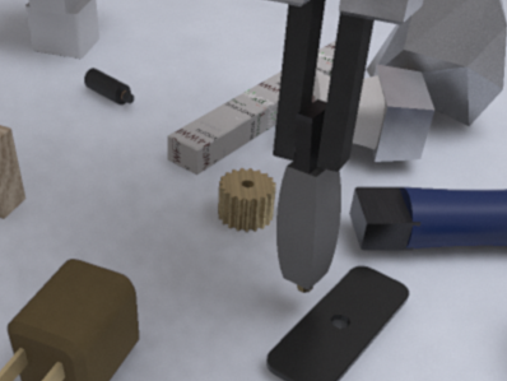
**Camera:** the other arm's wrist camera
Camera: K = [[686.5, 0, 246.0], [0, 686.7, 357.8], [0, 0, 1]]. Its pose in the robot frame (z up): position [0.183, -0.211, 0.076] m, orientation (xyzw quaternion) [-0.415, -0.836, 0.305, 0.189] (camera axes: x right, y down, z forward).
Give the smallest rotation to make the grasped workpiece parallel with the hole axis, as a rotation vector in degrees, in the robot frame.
[-5, -2, 0]

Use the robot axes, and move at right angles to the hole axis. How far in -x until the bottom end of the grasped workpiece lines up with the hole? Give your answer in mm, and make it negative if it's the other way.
-2

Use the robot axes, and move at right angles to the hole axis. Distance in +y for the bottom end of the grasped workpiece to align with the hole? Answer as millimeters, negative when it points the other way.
+17

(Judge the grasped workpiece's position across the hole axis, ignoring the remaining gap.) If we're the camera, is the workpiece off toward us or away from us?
away from us

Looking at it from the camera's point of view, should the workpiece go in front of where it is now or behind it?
front

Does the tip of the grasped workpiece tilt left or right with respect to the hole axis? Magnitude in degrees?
right, 5 degrees

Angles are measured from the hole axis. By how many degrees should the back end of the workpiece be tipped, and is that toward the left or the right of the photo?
5°, toward the right.
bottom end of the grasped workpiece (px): [304, 287]
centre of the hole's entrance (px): [340, 320]
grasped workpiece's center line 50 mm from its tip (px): [311, 165]
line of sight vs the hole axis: 46 degrees
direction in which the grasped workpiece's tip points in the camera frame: [0.02, 0.68, 0.73]
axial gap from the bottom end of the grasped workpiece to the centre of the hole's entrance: 4 mm
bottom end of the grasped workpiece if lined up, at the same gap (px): [342, 312]
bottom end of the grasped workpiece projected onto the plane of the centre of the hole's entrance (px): [303, 296]
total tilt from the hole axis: 5 degrees
